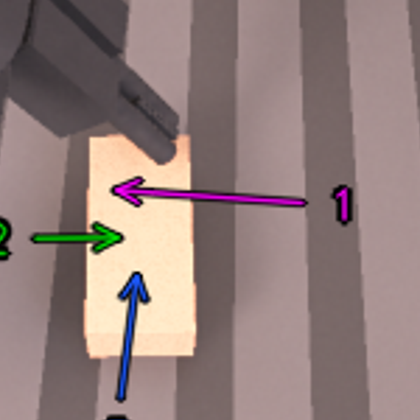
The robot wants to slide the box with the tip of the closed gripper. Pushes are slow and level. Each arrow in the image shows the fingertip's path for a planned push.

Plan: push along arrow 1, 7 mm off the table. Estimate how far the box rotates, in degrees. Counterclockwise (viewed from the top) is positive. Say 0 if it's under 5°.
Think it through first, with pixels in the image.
The push goes from (303, 203) to (116, 190).
In the image, it goes mostly left.
The center of mass is at (140, 243). Projected to the push's height, it's at (140, 248).
The push's line passes above the center of mass.
Pushing left, above the center of mass, turns it counterclockwise.
Answer: 49
